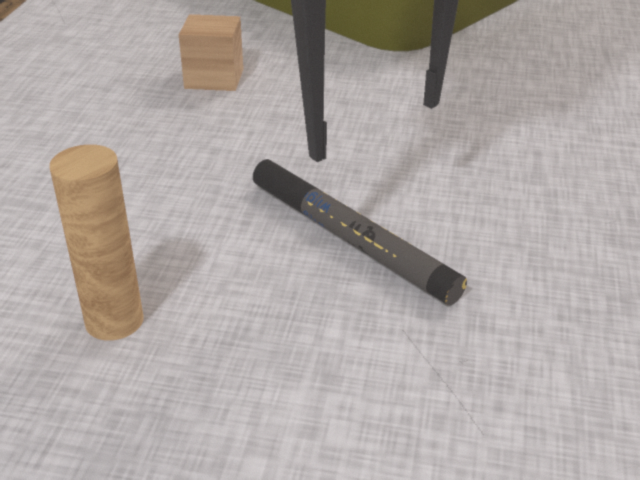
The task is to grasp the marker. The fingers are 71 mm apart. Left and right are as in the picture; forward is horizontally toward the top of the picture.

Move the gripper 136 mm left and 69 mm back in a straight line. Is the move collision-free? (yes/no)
no
